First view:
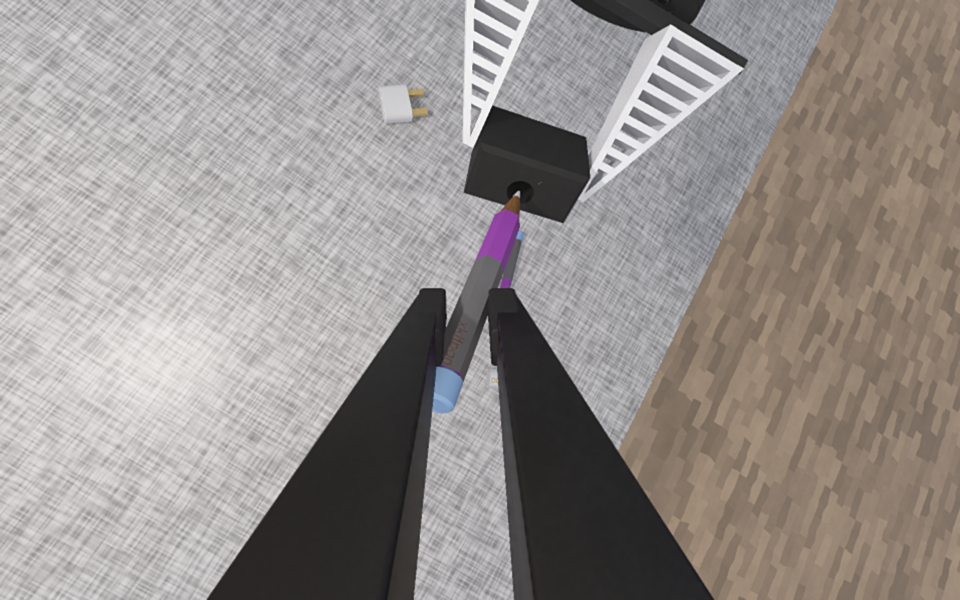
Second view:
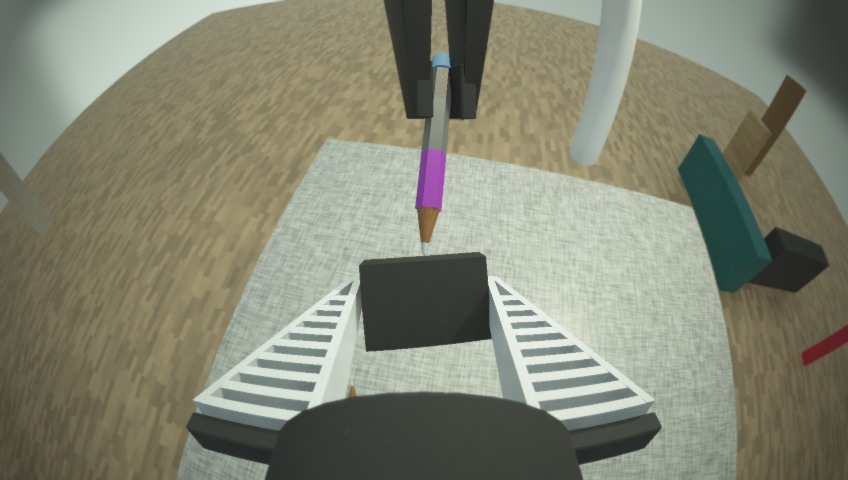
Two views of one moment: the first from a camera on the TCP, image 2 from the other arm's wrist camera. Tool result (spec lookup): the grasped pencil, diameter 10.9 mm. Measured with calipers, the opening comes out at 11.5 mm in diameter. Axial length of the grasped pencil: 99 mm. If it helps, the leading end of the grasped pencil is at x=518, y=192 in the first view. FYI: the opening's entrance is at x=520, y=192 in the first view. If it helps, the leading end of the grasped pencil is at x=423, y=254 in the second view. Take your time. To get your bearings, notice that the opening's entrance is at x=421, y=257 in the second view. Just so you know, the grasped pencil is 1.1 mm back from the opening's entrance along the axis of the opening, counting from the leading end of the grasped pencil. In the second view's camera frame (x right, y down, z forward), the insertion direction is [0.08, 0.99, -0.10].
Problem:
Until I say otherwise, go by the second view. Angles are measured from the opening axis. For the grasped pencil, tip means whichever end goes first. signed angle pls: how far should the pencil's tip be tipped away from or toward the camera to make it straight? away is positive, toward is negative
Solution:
+5°
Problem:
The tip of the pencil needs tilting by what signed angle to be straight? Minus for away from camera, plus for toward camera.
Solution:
-5°
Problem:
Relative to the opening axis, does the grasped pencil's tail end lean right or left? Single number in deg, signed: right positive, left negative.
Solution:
10
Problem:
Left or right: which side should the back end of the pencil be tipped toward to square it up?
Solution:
Left
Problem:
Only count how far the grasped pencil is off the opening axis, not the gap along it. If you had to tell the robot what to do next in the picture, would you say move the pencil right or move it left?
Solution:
I'd say move it left.
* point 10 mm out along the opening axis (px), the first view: x=519, y=207
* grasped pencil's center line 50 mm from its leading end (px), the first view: x=484, y=278
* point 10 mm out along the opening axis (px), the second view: x=419, y=232
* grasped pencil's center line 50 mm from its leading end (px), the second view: x=435, y=141
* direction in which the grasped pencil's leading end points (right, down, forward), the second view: [-0.10, 0.98, -0.18]
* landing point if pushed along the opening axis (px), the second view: x=423, y=257
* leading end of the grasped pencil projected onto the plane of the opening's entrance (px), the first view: x=518, y=190
